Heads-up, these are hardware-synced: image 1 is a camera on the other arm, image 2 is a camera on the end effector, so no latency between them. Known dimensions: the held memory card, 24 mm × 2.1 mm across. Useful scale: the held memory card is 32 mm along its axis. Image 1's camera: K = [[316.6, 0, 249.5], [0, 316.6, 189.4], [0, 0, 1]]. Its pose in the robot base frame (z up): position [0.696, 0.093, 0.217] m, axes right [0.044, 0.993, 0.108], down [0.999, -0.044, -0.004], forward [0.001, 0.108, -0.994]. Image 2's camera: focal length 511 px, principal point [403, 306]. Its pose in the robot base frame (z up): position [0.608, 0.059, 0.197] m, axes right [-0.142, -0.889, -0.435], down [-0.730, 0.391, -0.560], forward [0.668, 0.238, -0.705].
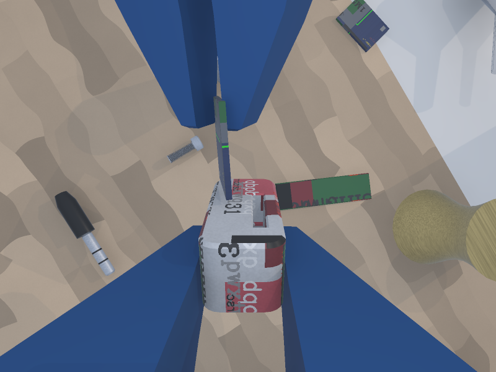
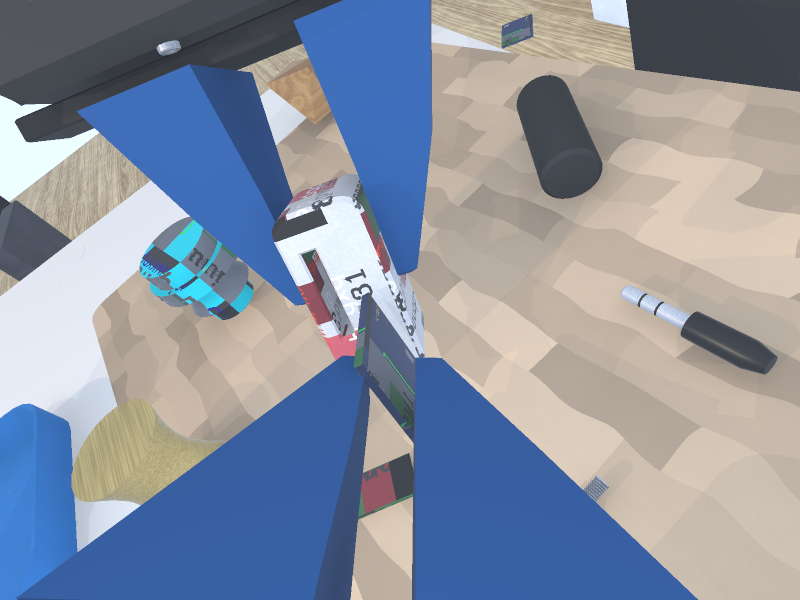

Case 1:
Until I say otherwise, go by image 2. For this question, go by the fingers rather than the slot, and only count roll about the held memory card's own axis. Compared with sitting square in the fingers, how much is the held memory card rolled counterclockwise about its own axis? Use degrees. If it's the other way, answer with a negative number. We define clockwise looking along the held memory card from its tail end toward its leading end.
32

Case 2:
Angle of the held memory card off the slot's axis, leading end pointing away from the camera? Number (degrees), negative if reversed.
1

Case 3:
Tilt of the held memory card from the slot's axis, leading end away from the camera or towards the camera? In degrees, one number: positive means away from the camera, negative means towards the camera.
1

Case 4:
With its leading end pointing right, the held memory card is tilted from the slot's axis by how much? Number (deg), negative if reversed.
-2

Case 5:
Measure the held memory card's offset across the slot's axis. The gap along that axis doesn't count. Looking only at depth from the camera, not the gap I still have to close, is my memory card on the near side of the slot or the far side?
It's on the far side.

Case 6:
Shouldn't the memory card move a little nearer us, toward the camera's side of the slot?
Yes

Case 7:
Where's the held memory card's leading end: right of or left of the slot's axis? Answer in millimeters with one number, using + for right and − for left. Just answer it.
17.3

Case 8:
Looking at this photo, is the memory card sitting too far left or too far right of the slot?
It's sitting too far right.

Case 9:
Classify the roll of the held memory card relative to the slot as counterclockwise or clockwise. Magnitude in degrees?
10° counterclockwise

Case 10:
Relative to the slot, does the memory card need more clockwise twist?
Yes.
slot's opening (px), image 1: [258, 208]
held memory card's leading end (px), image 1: [225, 188]
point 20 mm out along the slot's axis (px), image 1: [259, 149]
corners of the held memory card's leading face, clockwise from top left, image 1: [219, 178], [224, 177], [232, 199], [226, 200]
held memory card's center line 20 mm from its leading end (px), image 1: [221, 134]
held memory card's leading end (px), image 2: [389, 328]
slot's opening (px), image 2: [329, 296]
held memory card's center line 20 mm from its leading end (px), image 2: [389, 372]
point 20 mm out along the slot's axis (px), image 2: [315, 336]
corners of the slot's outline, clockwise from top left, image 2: [300, 255], [315, 250], [355, 333], [342, 338]
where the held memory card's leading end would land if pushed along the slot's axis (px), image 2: [390, 324]
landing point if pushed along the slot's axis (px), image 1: [225, 193]
